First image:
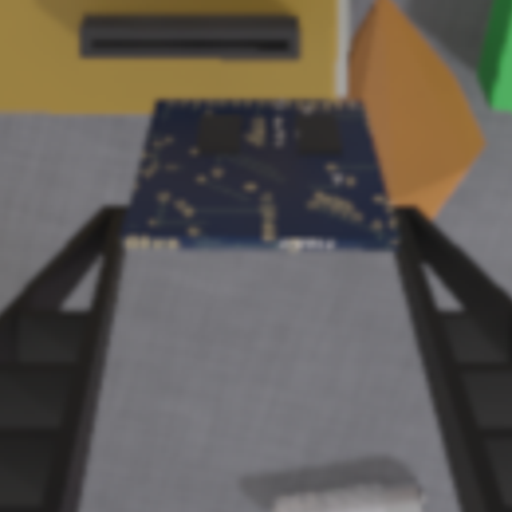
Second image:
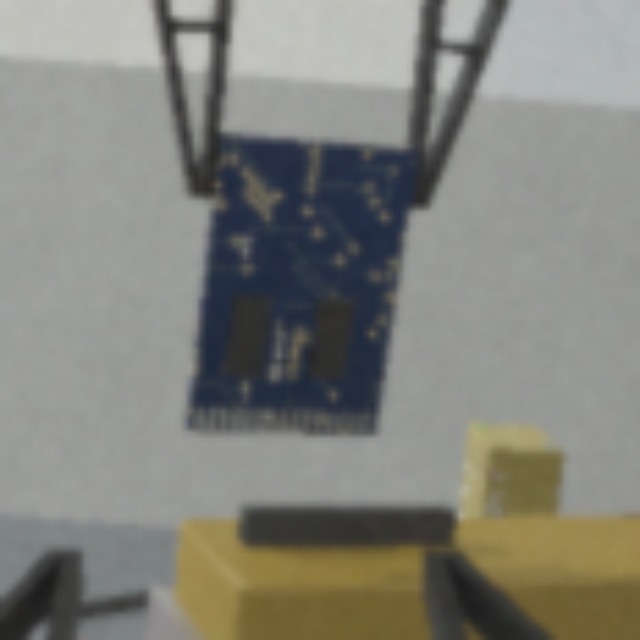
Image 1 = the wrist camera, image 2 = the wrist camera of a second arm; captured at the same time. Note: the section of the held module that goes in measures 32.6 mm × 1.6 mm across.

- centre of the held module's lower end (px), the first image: [259, 103]
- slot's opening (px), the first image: [189, 44]
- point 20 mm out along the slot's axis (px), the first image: [182, 100]
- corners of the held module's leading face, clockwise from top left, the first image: [155, 97], [363, 99], [363, 109], [155, 107]
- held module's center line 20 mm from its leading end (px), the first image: [259, 151]
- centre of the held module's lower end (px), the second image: [281, 432]
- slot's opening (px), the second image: [351, 508]
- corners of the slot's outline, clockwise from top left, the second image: [253, 506], [440, 506], [445, 509], [256, 509]
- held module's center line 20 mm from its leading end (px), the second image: [297, 315]
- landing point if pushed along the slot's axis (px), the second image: [275, 500]
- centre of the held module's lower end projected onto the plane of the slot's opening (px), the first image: [259, 70]
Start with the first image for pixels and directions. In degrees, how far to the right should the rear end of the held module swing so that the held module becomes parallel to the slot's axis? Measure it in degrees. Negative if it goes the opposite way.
0.6
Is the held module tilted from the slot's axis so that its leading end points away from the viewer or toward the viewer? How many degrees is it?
8.0° away
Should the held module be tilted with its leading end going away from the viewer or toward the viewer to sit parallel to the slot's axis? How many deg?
8.0° toward
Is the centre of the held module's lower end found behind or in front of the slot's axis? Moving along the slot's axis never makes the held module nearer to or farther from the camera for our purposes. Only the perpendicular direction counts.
behind
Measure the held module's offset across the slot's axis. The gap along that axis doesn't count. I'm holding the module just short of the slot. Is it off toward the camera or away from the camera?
It's off away from the camera.
